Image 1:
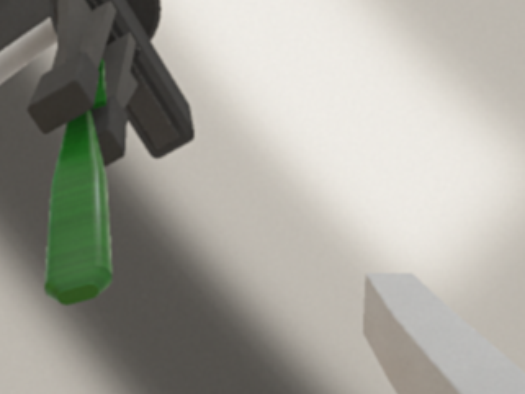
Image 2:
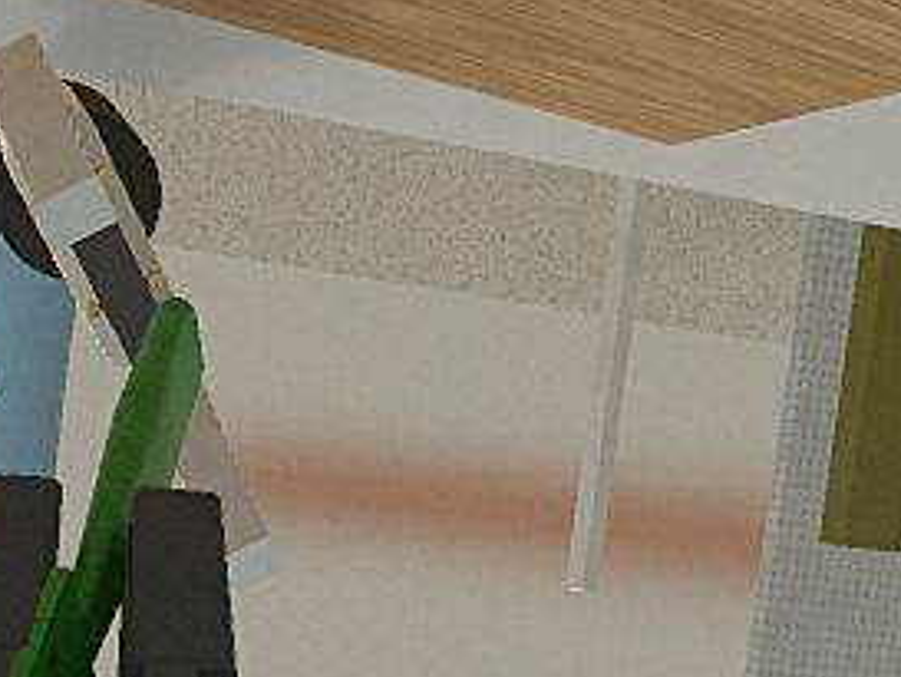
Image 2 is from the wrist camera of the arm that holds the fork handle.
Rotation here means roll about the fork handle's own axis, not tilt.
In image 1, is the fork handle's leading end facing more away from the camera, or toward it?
Toward
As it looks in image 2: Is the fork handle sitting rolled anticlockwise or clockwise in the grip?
Anticlockwise
